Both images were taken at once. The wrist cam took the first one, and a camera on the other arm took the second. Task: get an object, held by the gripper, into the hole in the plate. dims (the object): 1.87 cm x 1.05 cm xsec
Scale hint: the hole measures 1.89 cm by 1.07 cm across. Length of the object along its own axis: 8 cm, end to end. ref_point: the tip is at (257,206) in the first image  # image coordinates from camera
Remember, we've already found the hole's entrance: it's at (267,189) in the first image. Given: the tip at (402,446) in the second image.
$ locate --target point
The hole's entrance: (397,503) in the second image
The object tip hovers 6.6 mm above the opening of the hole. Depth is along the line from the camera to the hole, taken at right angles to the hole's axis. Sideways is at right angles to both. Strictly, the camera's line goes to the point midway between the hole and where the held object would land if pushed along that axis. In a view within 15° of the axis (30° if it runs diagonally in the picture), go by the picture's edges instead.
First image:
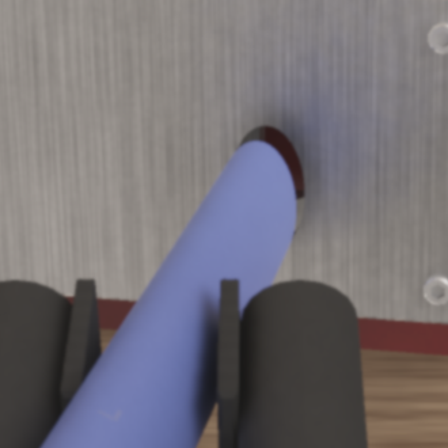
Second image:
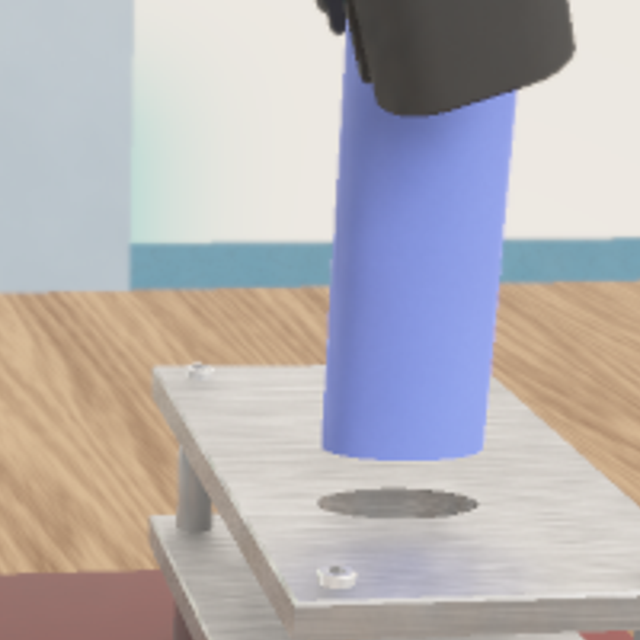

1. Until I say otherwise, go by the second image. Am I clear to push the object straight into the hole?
Yes. It's lined up and straight, so guide it straight in.

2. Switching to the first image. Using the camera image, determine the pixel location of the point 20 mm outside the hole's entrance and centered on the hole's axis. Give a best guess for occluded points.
(237,245)

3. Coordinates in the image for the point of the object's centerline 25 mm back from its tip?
(216,282)

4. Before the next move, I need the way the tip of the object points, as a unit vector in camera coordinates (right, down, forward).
[0.20, -0.27, 0.94]

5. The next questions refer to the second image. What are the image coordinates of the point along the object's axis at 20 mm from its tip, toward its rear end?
(416,266)

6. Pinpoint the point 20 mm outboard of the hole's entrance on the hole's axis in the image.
(411,327)

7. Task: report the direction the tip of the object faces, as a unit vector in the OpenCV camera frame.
[-0.05, 0.90, 0.44]

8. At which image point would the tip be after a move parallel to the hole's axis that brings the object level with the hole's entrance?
(398,503)

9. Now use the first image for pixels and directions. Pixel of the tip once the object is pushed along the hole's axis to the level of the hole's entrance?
(267,189)
